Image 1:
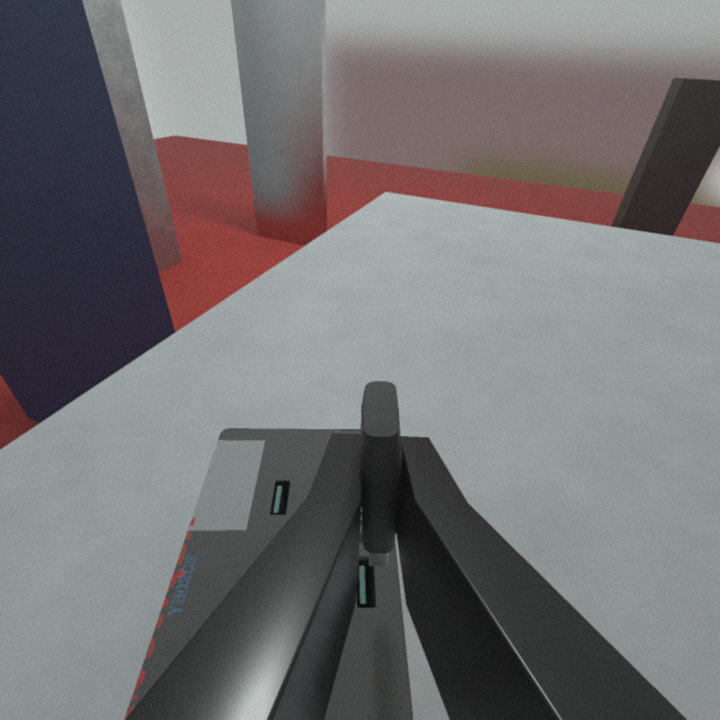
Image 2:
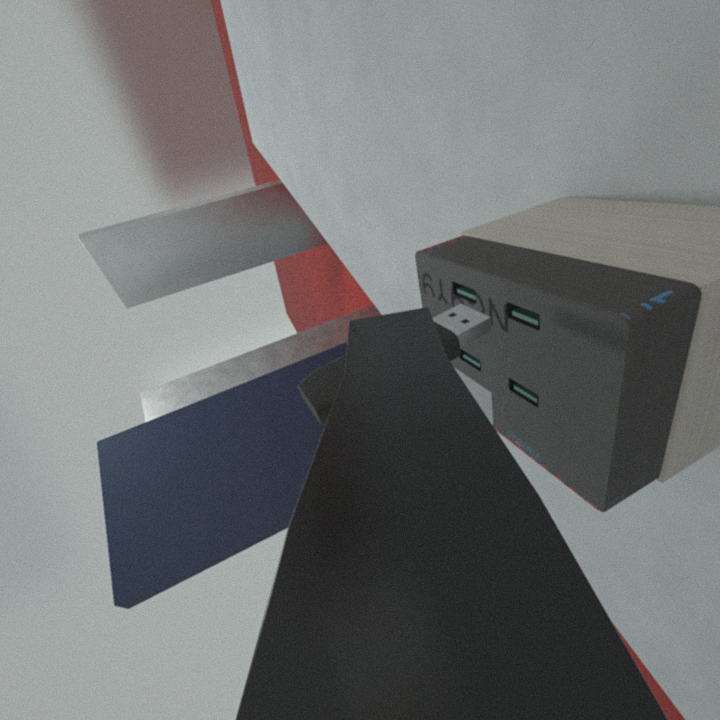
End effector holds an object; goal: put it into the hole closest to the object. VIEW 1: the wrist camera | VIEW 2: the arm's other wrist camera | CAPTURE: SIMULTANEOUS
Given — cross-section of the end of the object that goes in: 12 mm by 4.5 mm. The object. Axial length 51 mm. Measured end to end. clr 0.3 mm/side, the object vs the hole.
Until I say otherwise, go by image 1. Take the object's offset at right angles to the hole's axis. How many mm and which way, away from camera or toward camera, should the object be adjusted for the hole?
5.1 mm toward the camera.
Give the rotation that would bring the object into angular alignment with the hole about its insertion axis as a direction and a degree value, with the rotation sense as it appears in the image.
anticlockwise 3 deg
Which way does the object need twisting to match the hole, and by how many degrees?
Counterclockwise, 3°
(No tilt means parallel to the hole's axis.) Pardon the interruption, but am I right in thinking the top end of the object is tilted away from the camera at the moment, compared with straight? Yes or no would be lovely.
No
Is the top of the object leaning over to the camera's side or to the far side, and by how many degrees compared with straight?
To the camera's side, 3 degrees.
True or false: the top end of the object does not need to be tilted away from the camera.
False
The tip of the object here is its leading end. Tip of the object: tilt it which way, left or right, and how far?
3° to the left
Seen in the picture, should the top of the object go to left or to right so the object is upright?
right
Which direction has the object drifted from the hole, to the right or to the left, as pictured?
It has drifted to the right.
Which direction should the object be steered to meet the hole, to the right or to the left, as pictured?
It should be steered to the left.
